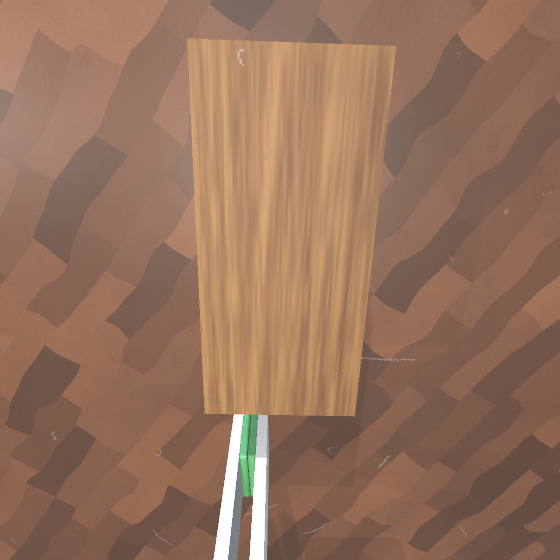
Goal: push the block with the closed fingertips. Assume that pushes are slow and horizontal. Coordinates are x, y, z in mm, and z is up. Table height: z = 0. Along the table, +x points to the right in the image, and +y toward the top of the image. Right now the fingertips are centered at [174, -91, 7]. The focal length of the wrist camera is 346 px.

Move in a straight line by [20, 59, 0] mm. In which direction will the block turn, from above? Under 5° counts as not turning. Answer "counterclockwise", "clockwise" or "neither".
counterclockwise

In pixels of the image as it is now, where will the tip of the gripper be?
[312, 271]

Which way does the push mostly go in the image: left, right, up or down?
up
